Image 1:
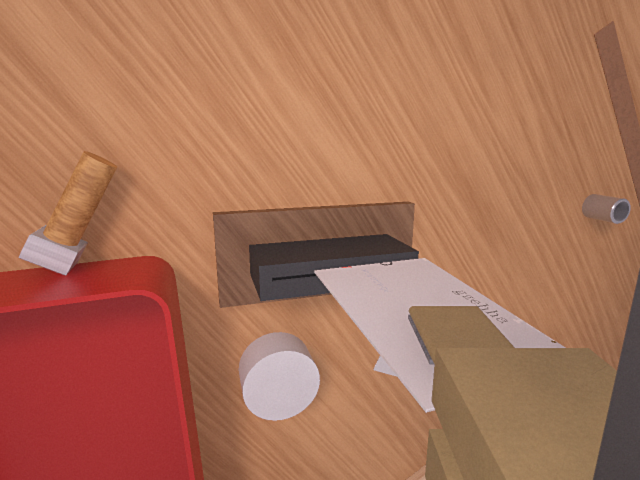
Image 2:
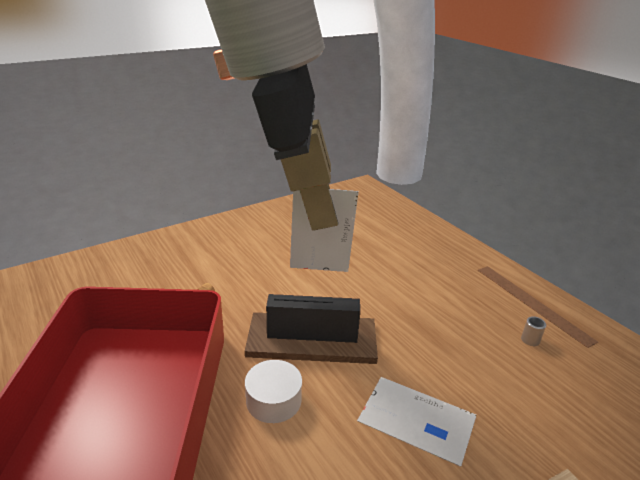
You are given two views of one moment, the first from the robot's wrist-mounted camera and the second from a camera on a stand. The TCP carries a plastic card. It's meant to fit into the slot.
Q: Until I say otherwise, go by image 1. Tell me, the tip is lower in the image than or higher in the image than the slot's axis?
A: higher
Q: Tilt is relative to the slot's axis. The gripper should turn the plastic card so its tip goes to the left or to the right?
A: So the tip goes to the right.
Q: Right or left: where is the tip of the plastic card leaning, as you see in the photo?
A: left
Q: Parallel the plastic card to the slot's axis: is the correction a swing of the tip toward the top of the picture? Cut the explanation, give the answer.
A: no
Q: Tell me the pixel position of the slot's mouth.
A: (326, 274)
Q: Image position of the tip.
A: (371, 264)
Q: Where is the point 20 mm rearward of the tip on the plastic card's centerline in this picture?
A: (393, 282)
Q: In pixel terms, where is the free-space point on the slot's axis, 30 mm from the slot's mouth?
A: (346, 296)
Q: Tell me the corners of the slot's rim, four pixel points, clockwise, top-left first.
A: (275, 278), (373, 268), (373, 270), (275, 280)
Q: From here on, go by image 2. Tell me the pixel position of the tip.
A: (319, 269)
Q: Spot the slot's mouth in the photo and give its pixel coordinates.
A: (303, 300)
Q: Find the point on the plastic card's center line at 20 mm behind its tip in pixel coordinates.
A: (320, 252)
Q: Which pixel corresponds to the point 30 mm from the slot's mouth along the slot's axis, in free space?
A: (304, 274)
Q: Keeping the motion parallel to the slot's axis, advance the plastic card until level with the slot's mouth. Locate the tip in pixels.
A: (317, 293)
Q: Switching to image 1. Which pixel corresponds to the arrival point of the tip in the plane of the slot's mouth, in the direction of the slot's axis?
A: (350, 248)
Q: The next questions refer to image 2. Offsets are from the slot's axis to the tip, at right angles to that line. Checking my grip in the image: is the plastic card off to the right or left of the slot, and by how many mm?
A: Right, 13 mm
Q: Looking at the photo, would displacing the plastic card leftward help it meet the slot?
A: Yes
